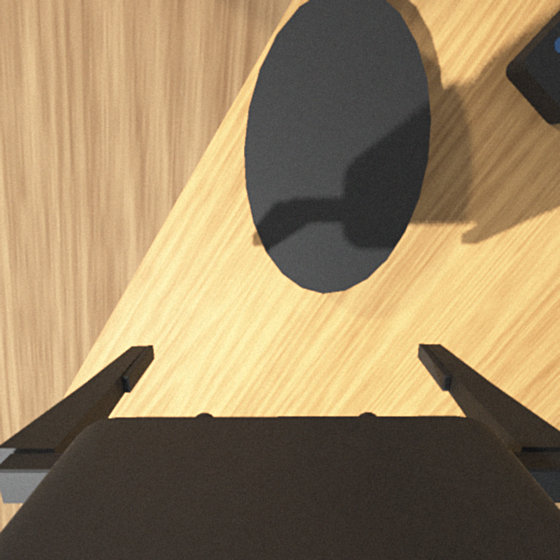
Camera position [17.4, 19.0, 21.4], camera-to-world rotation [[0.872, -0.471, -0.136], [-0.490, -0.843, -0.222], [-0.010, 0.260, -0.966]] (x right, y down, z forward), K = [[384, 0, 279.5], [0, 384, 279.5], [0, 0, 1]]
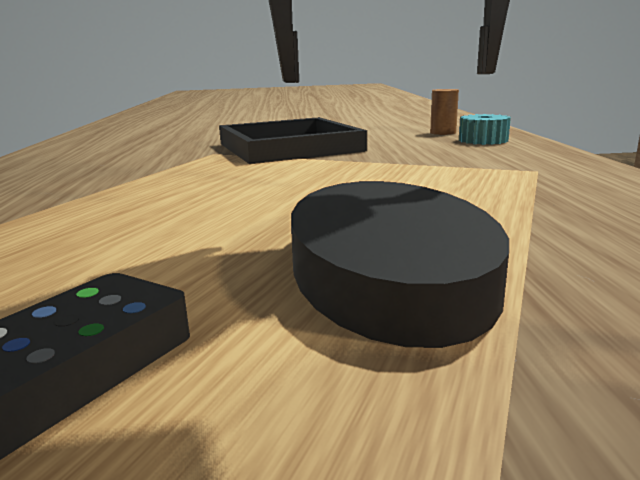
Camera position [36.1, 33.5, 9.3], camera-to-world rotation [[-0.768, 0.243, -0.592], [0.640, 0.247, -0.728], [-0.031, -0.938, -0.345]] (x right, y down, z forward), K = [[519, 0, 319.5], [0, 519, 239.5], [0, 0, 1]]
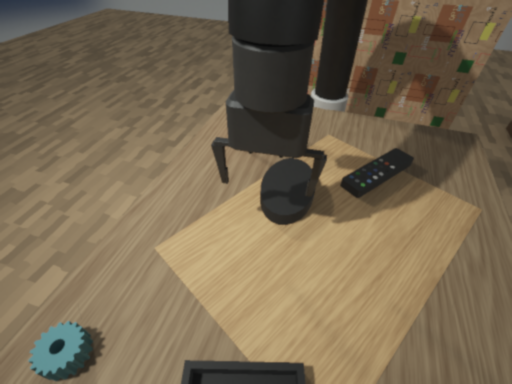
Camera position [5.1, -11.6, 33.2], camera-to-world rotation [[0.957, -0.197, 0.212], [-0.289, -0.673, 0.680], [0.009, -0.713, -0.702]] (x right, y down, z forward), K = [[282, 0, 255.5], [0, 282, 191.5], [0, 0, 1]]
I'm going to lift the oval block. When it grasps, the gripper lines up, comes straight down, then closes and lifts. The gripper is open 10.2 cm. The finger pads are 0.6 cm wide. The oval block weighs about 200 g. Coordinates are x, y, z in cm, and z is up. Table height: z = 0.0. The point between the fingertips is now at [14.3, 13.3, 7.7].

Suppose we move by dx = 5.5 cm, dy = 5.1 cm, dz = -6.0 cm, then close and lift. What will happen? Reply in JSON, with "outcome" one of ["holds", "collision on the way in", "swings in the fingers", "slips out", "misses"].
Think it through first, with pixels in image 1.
Open fingertips: [228, 164] and [437, 162]
Their height above the table: 1.8 cm
Way in: clear.
The fingers overlap it by 0.6 cm from their tips.
Width at the pads: 8.6 cm
Once gripped, the pads press on it head-on.
Weight: about 200 g
Center of mass: [333, 155], 0.4 cm horizontally from the middle of where it's gripped
The pads can hold that.
Answer: {"outcome": "holds"}
